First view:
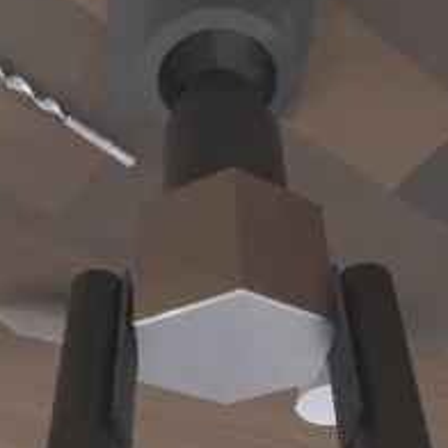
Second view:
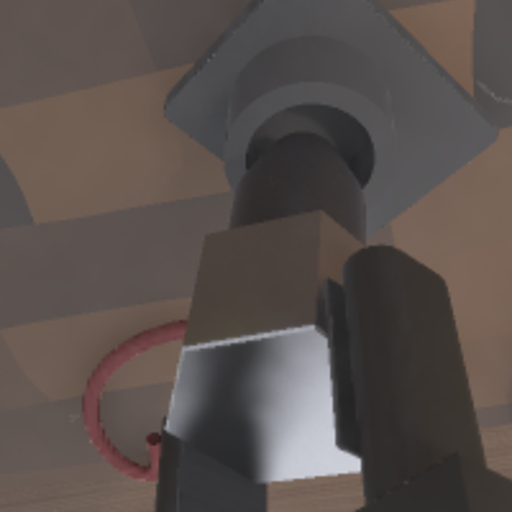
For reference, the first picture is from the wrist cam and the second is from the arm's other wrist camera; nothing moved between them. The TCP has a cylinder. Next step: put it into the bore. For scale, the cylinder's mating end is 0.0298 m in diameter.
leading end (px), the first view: (218, 95)
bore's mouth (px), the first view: (217, 82)
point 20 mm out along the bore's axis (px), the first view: (219, 132)
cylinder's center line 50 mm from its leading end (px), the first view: (226, 244)
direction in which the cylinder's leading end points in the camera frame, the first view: [-0.02, -0.82, 0.57]
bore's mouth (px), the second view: (310, 161)
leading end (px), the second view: (302, 164)
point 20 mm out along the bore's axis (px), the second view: (311, 212)
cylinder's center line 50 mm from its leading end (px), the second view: (291, 304)
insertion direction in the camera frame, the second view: [0.03, -0.74, 0.67]
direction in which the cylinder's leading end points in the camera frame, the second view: [0.09, -0.72, 0.68]
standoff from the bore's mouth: 2.6 mm
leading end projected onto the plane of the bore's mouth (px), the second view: (302, 158)
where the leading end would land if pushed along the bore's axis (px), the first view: (218, 89)
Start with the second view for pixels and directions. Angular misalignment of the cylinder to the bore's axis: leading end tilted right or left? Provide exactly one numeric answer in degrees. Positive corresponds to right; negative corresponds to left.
3.1
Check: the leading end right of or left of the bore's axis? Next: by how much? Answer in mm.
left, 1.8 mm
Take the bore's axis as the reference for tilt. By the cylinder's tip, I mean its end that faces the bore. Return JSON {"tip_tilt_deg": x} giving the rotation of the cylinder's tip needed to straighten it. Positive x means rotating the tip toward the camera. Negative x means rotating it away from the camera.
{"tip_tilt_deg": 1.6}
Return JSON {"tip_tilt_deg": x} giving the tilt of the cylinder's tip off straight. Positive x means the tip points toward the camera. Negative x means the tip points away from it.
{"tip_tilt_deg": -1.6}
